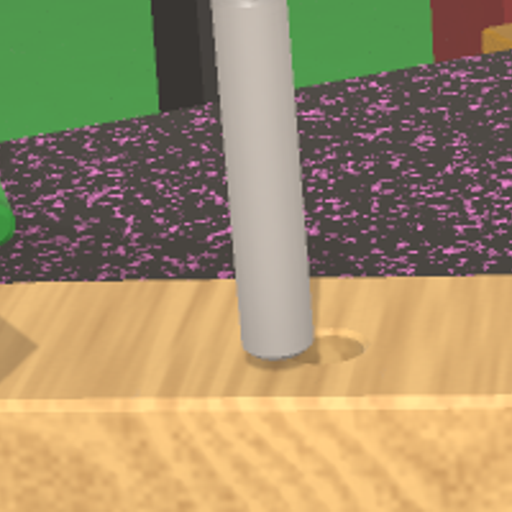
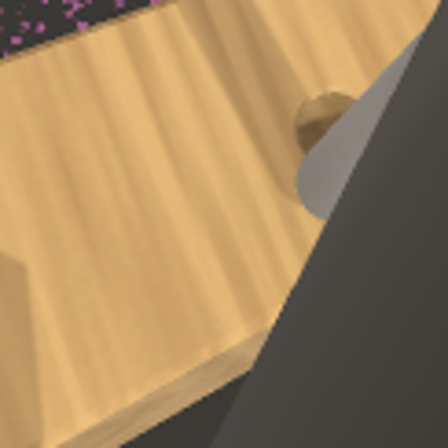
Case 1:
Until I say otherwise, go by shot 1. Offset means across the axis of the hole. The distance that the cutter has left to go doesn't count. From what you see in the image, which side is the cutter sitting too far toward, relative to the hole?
The left

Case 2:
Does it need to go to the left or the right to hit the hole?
right

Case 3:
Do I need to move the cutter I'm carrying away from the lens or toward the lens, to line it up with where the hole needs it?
I need to move it away from the lens.

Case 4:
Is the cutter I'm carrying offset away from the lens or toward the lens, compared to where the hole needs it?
It's offset toward the lens.

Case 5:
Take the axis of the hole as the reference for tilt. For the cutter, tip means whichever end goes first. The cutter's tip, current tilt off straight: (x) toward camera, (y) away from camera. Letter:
y

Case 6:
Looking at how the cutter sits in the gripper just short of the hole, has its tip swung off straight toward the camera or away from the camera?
Its tip has swung 2° away from the camera.

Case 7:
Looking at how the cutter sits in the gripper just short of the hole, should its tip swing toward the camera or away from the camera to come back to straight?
Its tip should swing 2° toward the camera.
